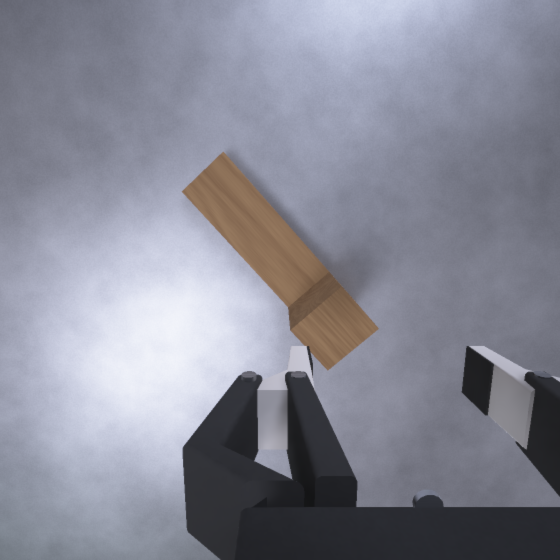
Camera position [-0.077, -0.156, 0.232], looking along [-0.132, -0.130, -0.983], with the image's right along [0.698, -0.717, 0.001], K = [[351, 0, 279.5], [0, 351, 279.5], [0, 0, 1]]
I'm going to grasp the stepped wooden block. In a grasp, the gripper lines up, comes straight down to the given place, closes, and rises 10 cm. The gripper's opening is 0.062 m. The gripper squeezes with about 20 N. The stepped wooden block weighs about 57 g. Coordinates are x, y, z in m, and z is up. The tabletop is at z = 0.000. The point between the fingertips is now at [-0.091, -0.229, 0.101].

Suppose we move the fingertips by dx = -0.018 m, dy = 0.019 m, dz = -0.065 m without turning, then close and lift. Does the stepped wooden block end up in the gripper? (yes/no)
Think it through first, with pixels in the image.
Open fingertips: [255, 320] and [361, 320]
Their height above the table: 0.036 m
Way in: a finger hits the stepped wooden block at [371, 319].
Answer: no
